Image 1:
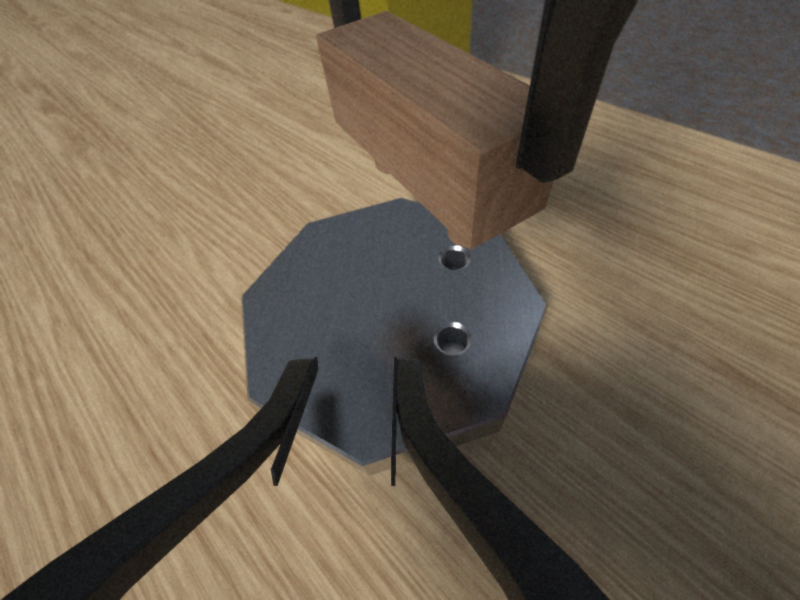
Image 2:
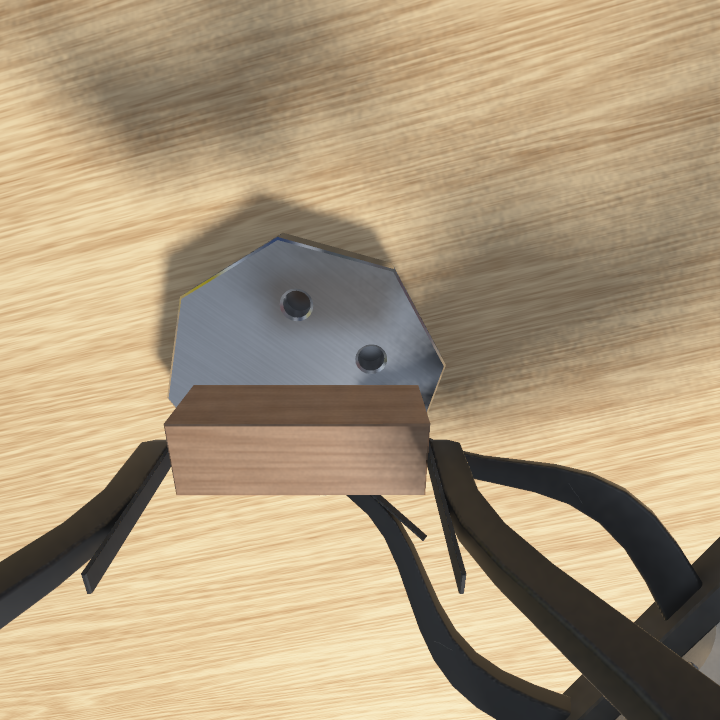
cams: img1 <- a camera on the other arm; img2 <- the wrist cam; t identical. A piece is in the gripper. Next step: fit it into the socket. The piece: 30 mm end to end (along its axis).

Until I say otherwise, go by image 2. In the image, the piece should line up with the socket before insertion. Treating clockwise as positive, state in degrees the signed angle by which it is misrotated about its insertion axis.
-38°
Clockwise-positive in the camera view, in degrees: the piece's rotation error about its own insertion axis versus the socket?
-38°
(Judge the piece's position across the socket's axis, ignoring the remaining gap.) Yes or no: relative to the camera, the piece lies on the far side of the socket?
Yes
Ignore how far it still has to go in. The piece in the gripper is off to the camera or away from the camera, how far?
Away from the camera, 6.4 mm.
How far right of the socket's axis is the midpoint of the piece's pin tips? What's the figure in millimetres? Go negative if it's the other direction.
-4.0
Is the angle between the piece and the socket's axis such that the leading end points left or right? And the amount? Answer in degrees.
0°
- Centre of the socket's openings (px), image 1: [453, 295]
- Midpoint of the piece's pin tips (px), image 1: [426, 196]
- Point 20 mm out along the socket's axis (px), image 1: [455, 253]
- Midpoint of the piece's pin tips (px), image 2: [310, 399]
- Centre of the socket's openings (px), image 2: [334, 332]
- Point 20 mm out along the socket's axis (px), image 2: [332, 353]
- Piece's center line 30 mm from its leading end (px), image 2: [298, 461]
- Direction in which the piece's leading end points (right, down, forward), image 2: [0.00, -0.38, 0.92]
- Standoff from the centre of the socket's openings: 40.1 mm
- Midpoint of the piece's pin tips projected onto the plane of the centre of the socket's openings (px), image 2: [320, 348]
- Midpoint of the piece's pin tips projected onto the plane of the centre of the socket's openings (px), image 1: [430, 293]
